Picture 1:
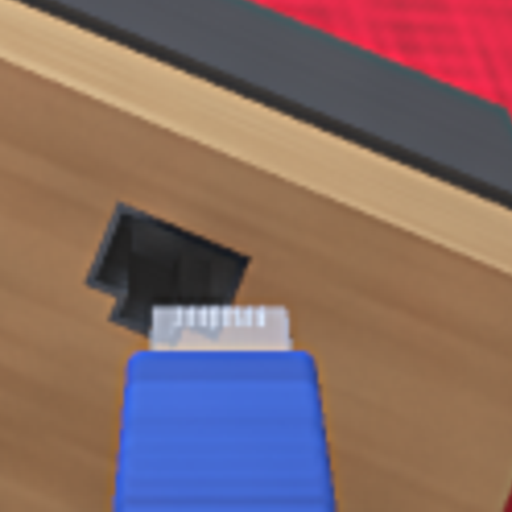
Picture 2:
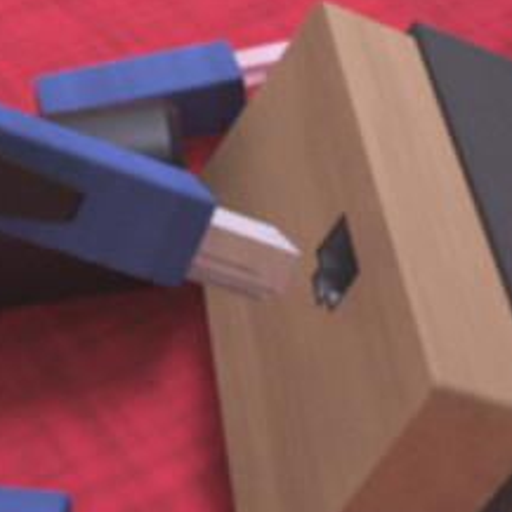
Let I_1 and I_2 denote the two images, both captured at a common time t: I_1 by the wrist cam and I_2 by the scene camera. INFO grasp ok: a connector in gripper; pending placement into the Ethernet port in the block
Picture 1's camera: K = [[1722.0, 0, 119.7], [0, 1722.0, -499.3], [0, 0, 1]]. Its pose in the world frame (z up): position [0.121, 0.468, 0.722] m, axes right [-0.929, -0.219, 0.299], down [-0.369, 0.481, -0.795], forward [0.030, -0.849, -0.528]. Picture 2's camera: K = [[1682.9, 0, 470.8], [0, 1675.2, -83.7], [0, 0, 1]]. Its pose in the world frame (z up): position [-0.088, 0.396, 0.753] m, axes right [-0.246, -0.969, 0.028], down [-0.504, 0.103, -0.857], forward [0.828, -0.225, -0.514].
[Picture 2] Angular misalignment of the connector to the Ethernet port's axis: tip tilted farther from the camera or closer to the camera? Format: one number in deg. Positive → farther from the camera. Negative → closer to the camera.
0
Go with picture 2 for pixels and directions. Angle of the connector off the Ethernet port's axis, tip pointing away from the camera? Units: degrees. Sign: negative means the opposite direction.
0
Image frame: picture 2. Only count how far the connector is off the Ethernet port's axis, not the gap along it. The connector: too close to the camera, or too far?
Too close
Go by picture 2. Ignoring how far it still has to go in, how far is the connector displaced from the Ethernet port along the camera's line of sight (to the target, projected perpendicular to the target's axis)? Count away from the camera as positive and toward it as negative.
-4.3 mm
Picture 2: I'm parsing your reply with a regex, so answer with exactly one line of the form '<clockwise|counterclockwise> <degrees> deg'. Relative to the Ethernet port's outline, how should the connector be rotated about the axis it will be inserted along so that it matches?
clockwise 24 deg
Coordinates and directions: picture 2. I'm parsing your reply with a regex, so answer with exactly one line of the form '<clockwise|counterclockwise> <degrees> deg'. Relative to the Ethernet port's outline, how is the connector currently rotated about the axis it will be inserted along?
counterclockwise 24 deg
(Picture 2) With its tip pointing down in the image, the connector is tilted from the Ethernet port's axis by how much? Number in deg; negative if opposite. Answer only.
1
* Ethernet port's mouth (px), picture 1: (167, 271)
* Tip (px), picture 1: (220, 344)
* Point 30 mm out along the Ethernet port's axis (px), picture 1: (162, 440)
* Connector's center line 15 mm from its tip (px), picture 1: (222, 431)
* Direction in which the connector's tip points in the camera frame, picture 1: [0.05, 0.04, 1.00]
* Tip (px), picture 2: (279, 263)
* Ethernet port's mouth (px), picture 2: (337, 261)
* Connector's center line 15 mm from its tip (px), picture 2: (185, 230)
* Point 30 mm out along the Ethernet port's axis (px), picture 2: (154, 201)
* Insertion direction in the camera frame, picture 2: [0.81, 0.37, 0.45]
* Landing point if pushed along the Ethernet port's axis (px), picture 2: (344, 283)
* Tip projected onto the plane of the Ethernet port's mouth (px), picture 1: (218, 289)
